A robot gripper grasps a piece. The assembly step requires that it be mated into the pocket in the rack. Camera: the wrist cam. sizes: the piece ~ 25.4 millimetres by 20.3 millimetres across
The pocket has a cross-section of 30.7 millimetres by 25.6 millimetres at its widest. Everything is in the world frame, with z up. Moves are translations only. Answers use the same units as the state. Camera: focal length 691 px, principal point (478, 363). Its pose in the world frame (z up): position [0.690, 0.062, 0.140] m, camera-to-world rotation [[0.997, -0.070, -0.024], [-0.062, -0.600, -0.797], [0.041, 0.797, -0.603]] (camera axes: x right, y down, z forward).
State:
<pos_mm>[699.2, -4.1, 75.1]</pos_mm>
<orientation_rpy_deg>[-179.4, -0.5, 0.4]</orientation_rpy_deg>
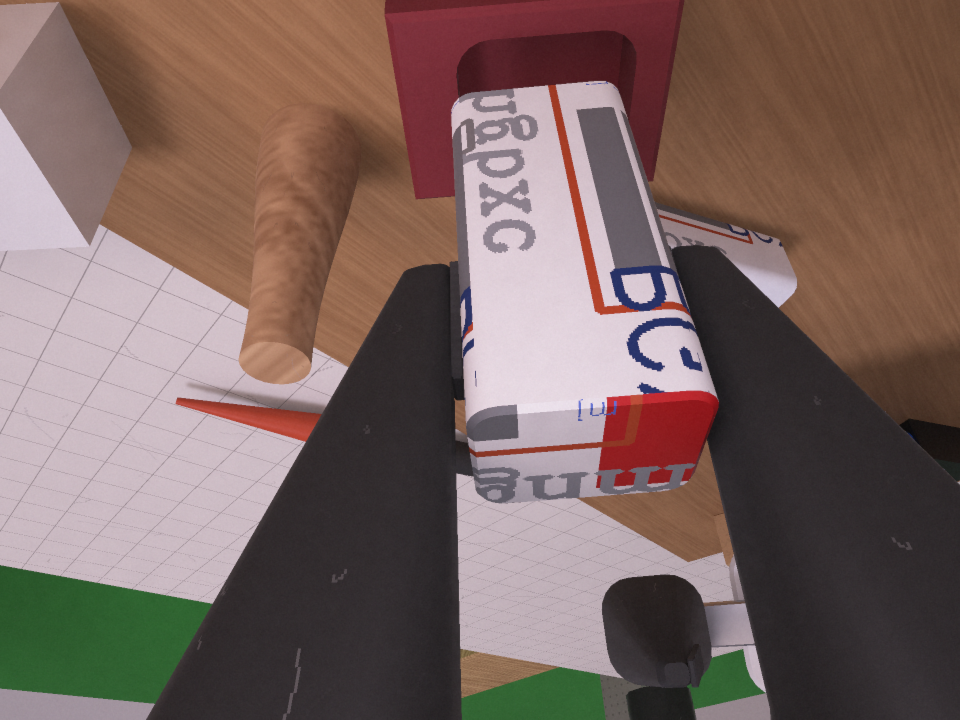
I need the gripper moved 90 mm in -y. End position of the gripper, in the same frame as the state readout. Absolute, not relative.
[699.2, -94.1, 75.1]
